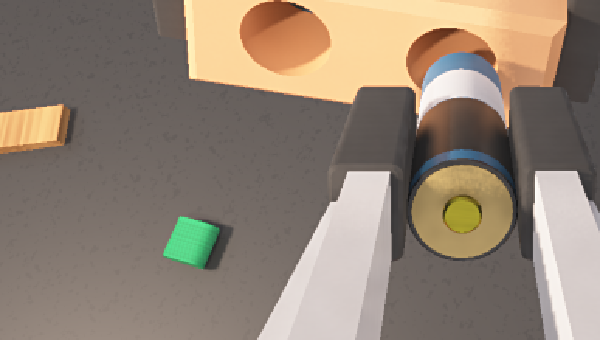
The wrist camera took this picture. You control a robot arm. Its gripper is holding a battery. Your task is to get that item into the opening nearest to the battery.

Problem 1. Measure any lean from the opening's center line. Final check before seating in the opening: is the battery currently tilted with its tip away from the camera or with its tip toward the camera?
It is tilted with its tip 21° away from the camera.

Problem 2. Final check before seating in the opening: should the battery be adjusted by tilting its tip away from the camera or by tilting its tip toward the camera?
It should be adjusted by tilting its tip 21° toward the camera.

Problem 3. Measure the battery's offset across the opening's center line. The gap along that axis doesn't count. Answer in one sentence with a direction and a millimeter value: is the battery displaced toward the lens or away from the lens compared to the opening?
It is displaced 2 mm away from the lens.

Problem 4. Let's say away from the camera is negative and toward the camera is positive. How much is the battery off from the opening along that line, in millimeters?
-2 mm

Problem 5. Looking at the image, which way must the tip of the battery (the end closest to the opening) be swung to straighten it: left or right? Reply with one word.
right

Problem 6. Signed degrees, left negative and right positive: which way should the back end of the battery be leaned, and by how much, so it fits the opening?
-3°

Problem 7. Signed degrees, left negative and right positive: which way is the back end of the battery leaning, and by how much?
+3°

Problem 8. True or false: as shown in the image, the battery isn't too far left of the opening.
True

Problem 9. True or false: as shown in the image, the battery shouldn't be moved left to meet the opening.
False

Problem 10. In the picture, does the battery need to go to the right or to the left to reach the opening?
It needs to go to the left.
